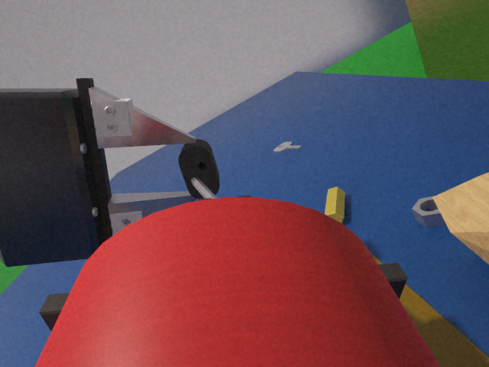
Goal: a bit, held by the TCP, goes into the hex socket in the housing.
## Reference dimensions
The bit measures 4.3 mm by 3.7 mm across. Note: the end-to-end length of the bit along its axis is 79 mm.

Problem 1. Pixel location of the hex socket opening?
(202, 166)
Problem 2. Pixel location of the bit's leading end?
(194, 180)
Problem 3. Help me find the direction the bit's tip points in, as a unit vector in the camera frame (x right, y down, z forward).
[-0.40, -0.29, 0.87]
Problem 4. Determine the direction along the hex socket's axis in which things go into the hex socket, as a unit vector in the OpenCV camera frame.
[-0.09, -0.37, 0.92]
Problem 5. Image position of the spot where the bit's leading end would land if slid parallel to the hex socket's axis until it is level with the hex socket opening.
(196, 173)
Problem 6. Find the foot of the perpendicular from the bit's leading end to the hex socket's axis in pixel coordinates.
(201, 172)
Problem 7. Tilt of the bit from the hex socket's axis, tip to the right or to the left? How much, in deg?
18° left
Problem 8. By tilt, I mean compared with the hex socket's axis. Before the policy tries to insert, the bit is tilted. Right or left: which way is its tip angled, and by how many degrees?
Left, 18 degrees
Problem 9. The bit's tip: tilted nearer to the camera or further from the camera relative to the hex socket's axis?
further
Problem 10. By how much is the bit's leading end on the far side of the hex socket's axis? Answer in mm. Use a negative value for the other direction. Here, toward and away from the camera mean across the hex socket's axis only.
4.8
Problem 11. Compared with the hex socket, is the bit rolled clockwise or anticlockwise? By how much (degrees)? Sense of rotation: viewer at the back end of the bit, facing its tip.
Unclear from this view: somewhere between 29° clockwise and 2° anticlockwise. A closer look or another angle would help.
